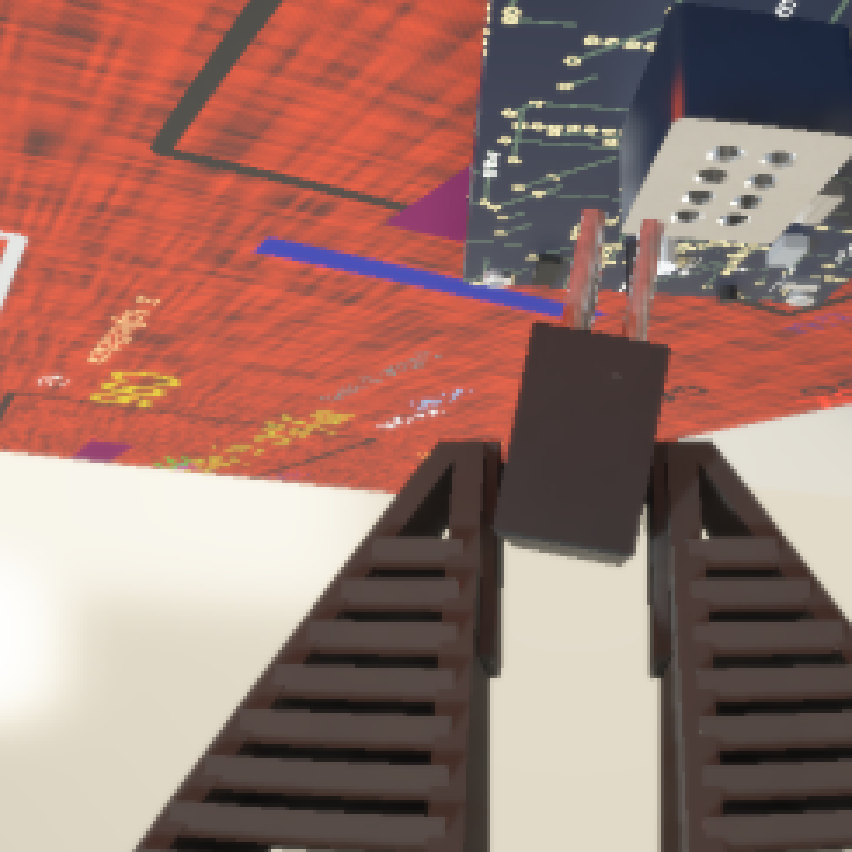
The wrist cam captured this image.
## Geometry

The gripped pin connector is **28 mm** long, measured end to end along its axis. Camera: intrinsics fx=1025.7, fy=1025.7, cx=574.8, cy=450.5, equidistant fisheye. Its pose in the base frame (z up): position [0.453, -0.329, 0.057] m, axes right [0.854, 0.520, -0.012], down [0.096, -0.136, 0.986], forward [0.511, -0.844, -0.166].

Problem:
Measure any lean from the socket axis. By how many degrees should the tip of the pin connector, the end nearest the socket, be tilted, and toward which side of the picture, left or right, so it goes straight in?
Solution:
9.8° to the left

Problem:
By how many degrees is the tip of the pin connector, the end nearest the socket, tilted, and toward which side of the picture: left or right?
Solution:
9.8° to the right

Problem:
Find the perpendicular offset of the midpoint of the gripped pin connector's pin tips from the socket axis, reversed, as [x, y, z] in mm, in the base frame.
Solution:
[11.4, 2.4, 0.0]

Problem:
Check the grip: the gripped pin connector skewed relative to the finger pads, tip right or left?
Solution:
right

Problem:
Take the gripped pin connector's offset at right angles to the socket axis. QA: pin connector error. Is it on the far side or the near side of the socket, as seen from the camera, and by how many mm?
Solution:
Near side, 5 mm

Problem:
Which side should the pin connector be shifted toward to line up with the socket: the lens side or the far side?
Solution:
the far side

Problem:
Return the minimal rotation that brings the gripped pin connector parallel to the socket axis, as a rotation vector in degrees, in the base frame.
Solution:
[-6, 8, 0]

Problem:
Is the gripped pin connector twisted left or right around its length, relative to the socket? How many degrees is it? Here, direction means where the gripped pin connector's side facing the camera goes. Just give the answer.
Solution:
left, 7.9 degrees

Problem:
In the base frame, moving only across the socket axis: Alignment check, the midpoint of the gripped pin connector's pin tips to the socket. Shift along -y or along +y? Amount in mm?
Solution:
+y, 2 mm

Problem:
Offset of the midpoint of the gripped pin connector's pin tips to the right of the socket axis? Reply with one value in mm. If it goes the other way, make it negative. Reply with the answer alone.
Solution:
-11

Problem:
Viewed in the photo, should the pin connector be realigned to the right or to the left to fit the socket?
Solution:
Right

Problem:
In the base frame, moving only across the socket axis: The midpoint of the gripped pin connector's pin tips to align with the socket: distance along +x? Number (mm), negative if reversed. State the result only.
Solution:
11
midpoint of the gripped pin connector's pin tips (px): (620, 248)
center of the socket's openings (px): (730, 189)
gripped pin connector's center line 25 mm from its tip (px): (571, 516)
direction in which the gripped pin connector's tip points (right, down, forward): [0.18, -0.97, 0.14]
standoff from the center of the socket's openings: 8 mm
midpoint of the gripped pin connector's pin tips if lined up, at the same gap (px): (733, 265)
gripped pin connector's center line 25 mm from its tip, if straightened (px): (620, 520)
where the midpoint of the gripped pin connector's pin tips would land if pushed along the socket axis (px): (620, 169)
